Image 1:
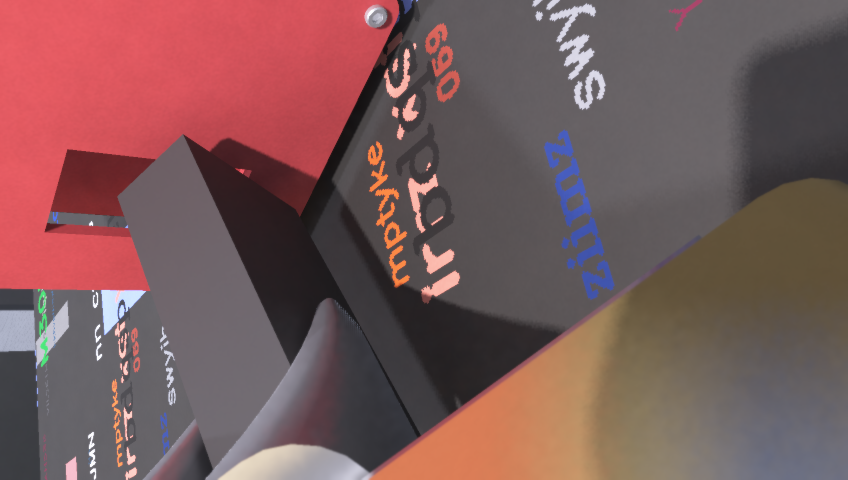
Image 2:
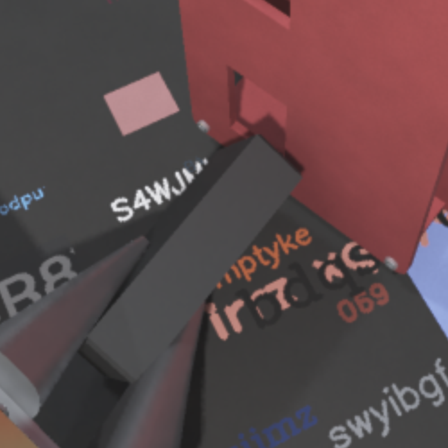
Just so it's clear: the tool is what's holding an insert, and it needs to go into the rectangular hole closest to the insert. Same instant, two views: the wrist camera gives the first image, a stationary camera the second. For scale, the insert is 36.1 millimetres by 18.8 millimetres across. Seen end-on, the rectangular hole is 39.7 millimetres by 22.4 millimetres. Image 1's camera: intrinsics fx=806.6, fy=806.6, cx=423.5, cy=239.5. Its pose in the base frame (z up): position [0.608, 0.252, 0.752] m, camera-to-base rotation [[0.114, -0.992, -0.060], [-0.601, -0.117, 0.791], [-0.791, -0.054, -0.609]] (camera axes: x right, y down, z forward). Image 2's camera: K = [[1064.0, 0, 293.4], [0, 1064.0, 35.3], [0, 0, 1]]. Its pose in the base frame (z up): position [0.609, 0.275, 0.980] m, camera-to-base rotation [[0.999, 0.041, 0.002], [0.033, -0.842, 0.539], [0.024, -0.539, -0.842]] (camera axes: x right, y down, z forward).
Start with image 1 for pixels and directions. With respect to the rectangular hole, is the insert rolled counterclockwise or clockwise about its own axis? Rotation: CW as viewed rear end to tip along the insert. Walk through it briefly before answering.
Across its tip, its midline runs from (184, 224) to (238, 174)
Matched to the rectangular hole, that would run from (200, 228) to (222, 169)
So it's rolled about 28° clockwise
Answer: clockwise

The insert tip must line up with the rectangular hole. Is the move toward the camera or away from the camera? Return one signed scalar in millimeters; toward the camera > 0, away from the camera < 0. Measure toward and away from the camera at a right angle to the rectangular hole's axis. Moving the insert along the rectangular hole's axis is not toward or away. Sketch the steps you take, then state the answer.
Image 1: tip at (211, 199), rectangular hole at (151, 200)
Image 2: tip at (260, 160), rectangular hole at (256, 117)
Let g be the gap along the axis, d the offset away from image 1's camera, and s the offset to the right in image 1
s ≈ 11.9 mm
In image 1 it looks 3.4 mm out along the axis: 0.68 g + 0.73 d - 0.03 s = 3.4
In image 2 it looks 8.9 mm out along the axis: 0.93 g + 0.28 d + 0.23 s = 8.9
Solving: g = 7.1 mm, d = -1.4 mm
Answer: -1.4

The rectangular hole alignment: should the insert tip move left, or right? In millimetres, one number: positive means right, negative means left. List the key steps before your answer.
Tip at (211, 199), rectangular hole at (151, 200)
Gap along the axis ≈ 6.9 mm
Pushed straight in, it lands at (203, 179)
Its miss has a component of 55.4 px right
Scale that way ≈ 4.67 px/mm
Offset = 55.4 / 4.67 = 11.9 mm
Answer: -11.9

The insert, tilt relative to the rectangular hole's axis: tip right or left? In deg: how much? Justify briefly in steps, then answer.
Tip at (211, 199)
30 mm back along its center line: (255, 296)
If it were straight, that would be at (250, 299)
The difference has a component of 5.5 px right
At about 5.24 px/mm, that's 5.5 / 5.24 = 1.0 mm
Its rear end leans asin(1.0 / 30) = 2° that way, so its tip points left
Answer: left, 2°

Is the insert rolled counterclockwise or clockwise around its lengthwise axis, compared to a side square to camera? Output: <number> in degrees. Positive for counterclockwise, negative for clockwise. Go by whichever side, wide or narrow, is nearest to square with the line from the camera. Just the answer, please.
+27

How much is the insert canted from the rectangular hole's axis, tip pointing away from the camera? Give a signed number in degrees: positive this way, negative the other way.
+1

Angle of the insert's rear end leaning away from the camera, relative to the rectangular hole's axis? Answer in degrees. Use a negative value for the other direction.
-1
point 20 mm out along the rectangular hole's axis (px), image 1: (172, 263)
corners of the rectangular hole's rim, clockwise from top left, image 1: (67, 149), (251, 170), (220, 242), (44, 232)
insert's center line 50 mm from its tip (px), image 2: (155, 287)
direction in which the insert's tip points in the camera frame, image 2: [0.59, -0.68, 0.42]
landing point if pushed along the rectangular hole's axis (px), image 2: (274, 144)
